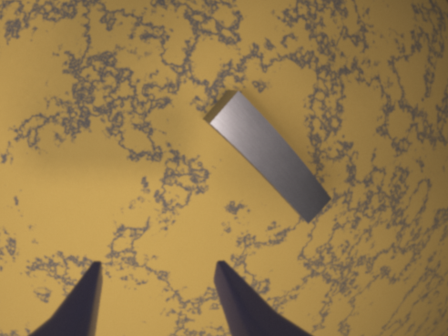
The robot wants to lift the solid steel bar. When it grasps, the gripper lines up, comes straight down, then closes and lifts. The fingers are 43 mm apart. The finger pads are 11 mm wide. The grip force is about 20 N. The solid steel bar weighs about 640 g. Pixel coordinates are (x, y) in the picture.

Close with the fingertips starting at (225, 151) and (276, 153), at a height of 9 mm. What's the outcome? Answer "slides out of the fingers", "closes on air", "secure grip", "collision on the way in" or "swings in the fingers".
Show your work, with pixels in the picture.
Way in: a finger hits the solid steel bar at (285, 153).
Answer: collision on the way in
